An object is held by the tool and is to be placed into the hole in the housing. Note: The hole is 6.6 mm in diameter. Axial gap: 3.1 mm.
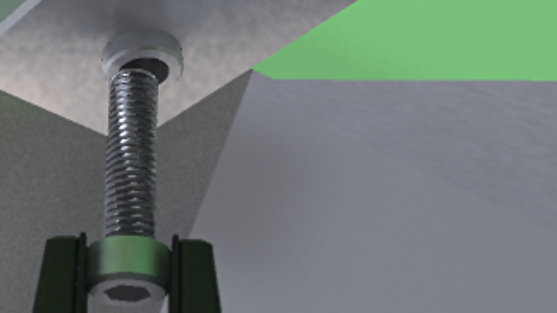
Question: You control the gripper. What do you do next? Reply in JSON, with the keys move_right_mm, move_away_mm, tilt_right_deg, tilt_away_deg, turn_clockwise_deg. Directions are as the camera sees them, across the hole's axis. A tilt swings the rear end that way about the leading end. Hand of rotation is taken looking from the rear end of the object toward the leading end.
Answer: {"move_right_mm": 1.3, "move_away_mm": 2.8, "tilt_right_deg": 6, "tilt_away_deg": -1, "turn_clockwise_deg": 0}

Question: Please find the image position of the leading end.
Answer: (133, 81)

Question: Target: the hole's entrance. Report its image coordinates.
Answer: (143, 73)

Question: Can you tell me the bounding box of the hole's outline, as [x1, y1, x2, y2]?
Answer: [117, 57, 169, 88]

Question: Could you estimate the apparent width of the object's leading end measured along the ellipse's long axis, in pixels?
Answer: 48

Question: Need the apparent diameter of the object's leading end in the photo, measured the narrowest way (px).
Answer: 27

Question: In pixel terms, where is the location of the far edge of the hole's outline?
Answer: (145, 88)

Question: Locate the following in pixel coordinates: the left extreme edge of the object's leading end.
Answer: (110, 81)

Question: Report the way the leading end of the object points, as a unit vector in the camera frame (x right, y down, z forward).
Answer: [0.03, -0.90, 0.44]

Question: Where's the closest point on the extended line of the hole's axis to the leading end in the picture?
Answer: (145, 93)
